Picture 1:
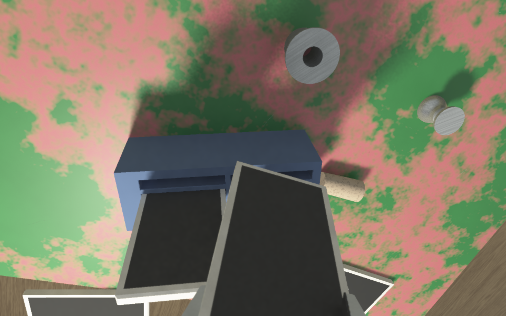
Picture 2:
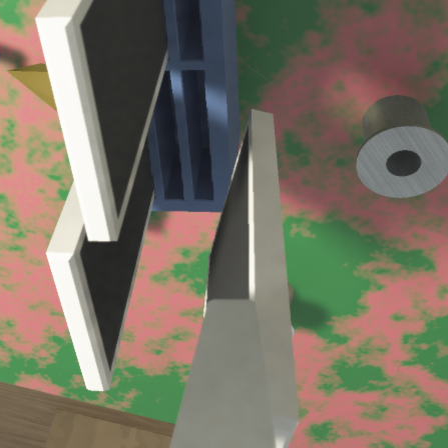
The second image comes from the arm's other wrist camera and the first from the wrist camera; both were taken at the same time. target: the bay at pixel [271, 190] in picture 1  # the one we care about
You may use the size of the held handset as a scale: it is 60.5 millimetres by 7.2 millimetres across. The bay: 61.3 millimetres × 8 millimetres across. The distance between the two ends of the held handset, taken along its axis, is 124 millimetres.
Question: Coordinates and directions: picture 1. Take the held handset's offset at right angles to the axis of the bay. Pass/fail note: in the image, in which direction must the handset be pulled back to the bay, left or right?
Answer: Left

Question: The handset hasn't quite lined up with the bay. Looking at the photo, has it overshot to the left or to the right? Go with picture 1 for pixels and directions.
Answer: It has overshot to the right.

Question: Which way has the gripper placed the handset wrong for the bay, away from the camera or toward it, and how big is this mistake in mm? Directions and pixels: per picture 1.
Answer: Toward the camera, 27.5 mm.

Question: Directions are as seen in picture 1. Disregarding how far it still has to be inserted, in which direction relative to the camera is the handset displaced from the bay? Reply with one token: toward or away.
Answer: toward

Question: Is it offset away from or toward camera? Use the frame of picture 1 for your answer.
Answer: Toward

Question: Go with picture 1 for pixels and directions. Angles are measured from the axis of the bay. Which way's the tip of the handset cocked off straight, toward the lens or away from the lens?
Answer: Away

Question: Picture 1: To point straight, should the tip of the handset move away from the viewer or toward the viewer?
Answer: toward

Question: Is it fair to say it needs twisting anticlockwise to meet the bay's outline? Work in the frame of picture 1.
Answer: Yes

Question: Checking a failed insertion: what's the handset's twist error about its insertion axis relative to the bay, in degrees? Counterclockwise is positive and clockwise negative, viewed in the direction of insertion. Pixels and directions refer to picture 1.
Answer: -15.9°

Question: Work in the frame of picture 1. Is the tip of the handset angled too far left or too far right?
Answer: Too far right

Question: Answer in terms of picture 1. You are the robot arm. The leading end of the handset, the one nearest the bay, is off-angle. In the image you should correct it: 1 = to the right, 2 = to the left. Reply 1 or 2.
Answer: 2

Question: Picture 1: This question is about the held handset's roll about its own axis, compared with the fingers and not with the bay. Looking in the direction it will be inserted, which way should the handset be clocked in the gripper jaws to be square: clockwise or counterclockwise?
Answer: Counterclockwise

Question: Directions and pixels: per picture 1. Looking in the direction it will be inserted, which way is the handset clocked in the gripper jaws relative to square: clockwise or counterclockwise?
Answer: Clockwise

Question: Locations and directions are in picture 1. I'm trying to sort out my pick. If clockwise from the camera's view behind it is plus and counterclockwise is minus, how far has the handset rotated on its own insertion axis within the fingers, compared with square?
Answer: 15.9°
